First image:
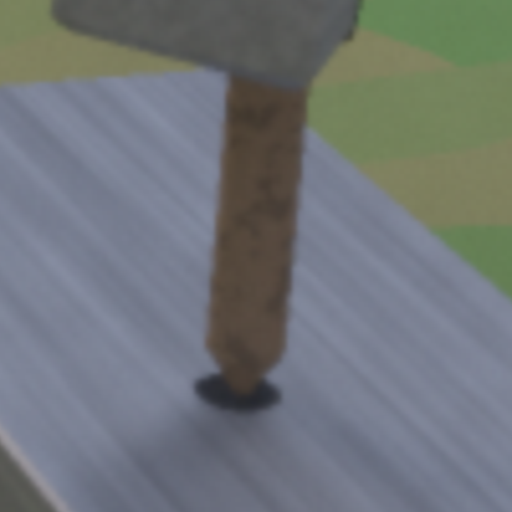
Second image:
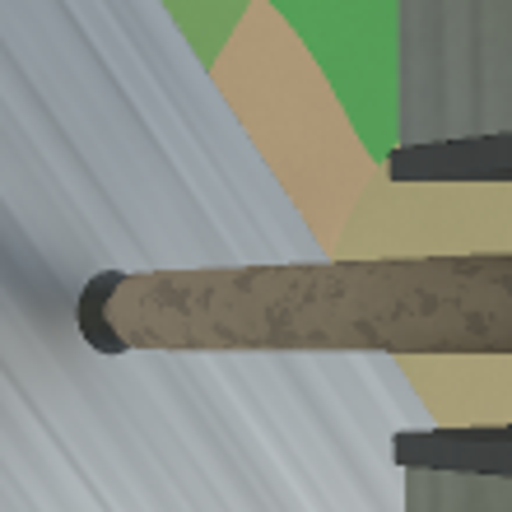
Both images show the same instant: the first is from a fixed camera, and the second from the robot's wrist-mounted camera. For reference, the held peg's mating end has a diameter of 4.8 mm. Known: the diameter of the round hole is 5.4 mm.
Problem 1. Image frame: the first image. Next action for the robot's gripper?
It's lined up and straight, so guide it straight in.
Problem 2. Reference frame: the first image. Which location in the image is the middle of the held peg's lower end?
(241,391)
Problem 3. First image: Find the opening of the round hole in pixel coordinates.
(237,392)
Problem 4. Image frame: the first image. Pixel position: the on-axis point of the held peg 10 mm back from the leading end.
(254,239)
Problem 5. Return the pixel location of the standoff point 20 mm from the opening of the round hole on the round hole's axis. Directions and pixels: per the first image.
(264,85)
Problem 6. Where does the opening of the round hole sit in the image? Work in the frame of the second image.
(111,312)
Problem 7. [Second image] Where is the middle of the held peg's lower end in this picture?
(110,311)
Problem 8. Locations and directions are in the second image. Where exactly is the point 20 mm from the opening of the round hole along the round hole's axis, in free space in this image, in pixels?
(377,307)
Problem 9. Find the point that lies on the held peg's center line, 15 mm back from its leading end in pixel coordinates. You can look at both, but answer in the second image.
(299,307)
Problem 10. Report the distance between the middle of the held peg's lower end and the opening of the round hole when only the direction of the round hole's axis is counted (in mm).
0
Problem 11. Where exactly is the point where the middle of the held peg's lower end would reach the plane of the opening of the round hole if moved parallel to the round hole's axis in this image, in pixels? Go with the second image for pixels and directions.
(108,311)
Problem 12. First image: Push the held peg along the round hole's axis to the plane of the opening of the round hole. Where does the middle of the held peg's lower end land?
(241,393)
